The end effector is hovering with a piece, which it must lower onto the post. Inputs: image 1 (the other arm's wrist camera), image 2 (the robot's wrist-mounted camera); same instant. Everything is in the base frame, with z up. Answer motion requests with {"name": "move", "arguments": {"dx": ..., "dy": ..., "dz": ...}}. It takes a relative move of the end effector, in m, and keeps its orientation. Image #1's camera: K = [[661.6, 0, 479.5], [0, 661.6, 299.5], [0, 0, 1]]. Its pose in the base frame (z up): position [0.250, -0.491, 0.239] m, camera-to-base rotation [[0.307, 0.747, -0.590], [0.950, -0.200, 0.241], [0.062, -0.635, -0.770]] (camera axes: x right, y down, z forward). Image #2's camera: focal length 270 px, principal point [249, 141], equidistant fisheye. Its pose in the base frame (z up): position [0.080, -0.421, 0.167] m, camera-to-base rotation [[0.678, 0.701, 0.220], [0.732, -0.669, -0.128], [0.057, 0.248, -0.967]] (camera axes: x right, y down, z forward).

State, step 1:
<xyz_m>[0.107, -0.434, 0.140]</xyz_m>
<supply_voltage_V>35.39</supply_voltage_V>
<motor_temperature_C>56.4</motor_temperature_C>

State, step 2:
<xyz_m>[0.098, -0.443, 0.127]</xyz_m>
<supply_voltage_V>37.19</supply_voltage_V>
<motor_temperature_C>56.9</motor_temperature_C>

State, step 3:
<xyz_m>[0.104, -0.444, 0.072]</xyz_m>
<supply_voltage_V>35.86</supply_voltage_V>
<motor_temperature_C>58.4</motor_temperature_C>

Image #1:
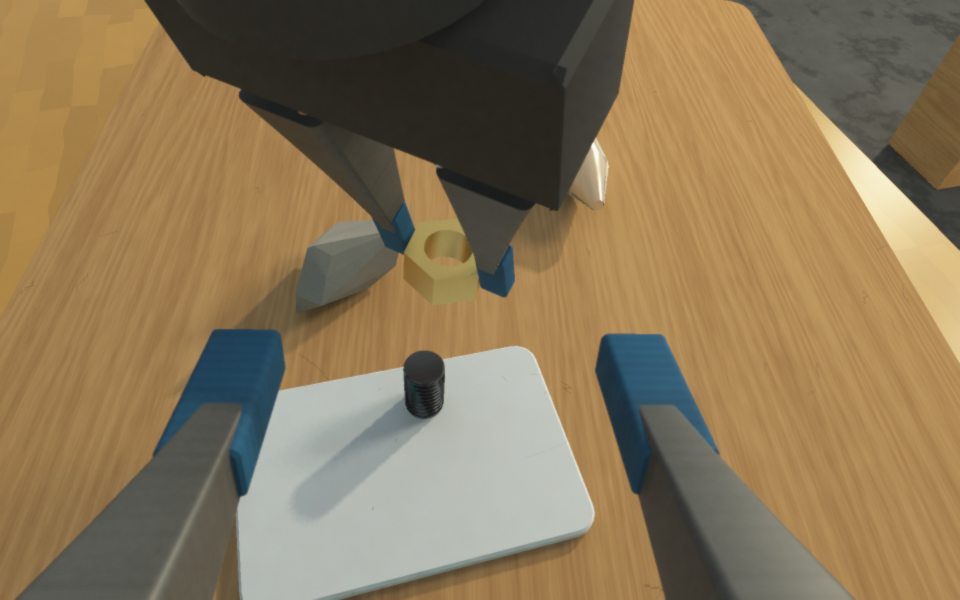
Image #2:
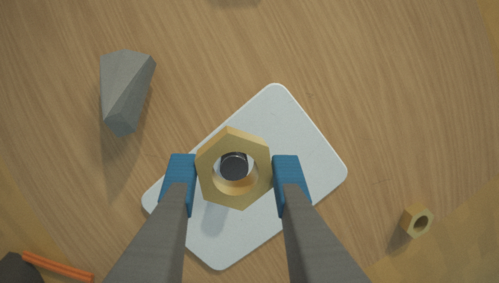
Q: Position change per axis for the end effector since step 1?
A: [-0.003, -0.010, -0.068]
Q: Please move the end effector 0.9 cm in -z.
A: {"name": "move", "arguments": {"dx": 0.000, "dy": 0.000, "dz": -0.009}}
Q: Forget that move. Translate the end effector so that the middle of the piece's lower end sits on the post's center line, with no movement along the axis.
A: {"name": "move", "arguments": {"dx": 0.012, "dy": -0.011, "dz": 0.000}}
